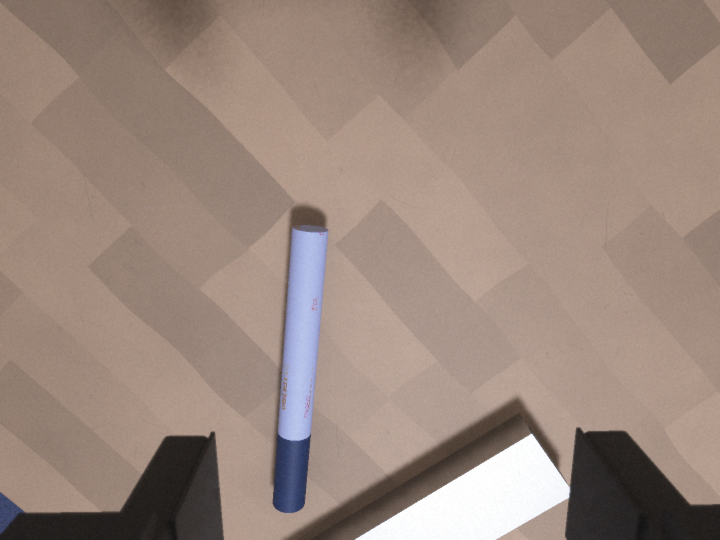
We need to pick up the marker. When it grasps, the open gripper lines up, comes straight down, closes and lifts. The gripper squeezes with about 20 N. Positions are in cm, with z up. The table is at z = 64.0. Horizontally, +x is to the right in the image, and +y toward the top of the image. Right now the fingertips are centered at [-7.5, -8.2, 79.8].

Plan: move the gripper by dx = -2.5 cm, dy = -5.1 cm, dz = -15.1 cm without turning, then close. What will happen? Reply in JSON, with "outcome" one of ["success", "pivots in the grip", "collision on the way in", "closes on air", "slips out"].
{"outcome": "success"}

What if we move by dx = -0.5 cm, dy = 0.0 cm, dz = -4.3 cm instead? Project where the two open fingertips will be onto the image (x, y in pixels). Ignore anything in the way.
[239, 383] and [490, 380]

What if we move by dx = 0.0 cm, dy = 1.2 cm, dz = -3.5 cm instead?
[250, 354] and [520, 351]
